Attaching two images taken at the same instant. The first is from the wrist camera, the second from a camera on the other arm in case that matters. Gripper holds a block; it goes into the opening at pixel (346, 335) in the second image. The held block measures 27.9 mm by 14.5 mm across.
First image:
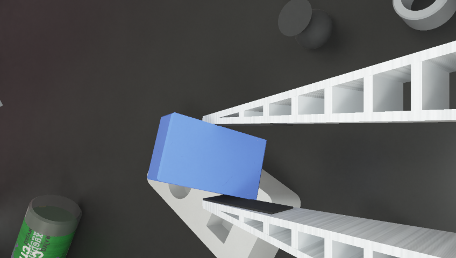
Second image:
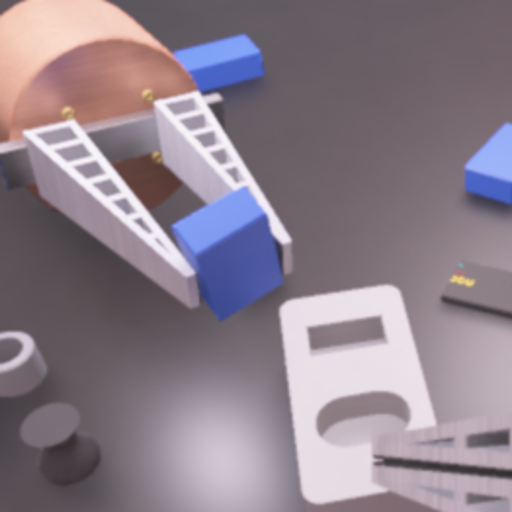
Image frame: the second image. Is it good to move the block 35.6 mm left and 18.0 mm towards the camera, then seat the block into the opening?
Not yet. That move goes the wrong way. Swing the block's rear end 21° away from the camera, pivoting on its tip. Turn it 27° clockwise, as seen from its rear end. Move the block 35.6 mm right and 18.0 mm towards the camera. Then slide it straight in.

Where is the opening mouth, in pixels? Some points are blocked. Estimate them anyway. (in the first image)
(225, 212)

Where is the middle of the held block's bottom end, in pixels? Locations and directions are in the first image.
(254, 169)

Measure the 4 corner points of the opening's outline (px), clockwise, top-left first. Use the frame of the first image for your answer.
(226, 181), (246, 197), (223, 244), (206, 225)

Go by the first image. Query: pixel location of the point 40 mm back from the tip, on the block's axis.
(176, 150)

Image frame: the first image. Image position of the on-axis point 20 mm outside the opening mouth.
(199, 214)

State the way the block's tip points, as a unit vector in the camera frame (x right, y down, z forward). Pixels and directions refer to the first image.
[0.85, 0.26, 0.45]

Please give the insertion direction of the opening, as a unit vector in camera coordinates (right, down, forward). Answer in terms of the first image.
[0.67, 0.12, 0.73]

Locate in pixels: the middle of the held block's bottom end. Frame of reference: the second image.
(242, 289)

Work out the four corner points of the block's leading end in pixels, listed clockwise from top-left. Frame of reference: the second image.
(203, 295), (261, 259), (280, 283), (221, 320)

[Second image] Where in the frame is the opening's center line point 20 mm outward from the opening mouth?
(341, 296)

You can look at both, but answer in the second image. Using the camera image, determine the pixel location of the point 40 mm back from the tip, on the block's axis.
(223, 232)

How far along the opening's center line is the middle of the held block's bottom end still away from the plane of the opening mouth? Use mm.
16.4 mm

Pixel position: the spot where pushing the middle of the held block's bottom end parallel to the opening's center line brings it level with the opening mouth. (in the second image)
(250, 321)

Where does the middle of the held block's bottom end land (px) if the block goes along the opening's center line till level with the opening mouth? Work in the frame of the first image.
(274, 171)

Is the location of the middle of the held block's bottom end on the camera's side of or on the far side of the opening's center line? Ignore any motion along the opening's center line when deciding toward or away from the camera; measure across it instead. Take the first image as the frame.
camera's side

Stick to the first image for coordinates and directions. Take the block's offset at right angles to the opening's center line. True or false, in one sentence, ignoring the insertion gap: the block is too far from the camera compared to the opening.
False, it is not too far from the camera.

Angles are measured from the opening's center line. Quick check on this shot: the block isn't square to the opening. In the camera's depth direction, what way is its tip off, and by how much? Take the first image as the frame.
Toward the camera, 18°

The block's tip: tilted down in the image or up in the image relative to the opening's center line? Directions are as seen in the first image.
down

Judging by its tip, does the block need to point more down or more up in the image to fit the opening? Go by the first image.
up
